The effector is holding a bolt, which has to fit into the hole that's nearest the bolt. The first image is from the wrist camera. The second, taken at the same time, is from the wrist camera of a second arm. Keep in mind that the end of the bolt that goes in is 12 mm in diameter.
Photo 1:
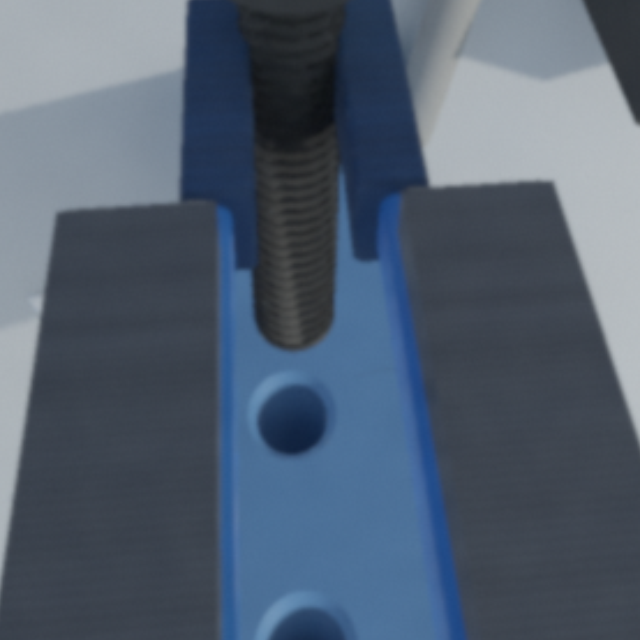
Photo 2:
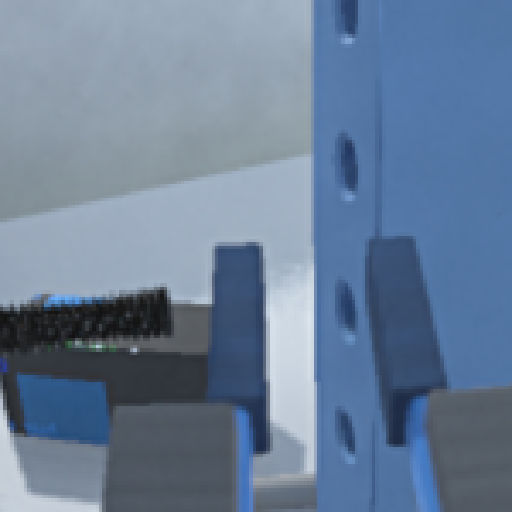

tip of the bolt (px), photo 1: (294, 315)
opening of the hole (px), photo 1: (292, 413)
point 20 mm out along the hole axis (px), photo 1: (291, 352)
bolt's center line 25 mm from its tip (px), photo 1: (293, 206)
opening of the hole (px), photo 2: (344, 310)
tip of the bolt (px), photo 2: (169, 310)
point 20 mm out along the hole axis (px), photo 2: (261, 322)
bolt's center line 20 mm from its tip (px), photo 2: (78, 321)
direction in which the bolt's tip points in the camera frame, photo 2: [0.94, -0.09, 0.34]
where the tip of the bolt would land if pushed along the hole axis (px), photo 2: (344, 287)
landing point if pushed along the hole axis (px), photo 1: (294, 448)
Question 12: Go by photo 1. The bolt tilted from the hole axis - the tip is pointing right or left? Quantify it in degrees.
0 degrees
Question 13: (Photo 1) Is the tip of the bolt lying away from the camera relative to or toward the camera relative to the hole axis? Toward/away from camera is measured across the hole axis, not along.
toward
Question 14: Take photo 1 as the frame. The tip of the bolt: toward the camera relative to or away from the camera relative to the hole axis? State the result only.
toward
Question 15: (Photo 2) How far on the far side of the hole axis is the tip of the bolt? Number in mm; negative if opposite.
-2
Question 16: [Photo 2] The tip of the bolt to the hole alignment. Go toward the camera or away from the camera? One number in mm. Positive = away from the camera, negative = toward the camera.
+2
